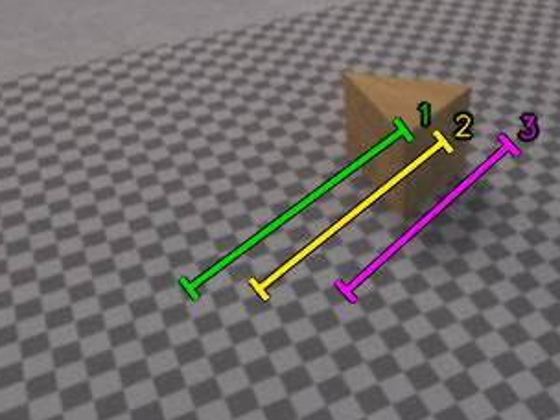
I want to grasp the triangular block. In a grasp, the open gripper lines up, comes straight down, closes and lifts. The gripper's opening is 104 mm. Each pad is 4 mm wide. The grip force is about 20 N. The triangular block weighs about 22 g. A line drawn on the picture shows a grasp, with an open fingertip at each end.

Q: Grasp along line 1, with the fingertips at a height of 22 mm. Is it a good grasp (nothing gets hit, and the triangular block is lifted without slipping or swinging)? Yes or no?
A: No
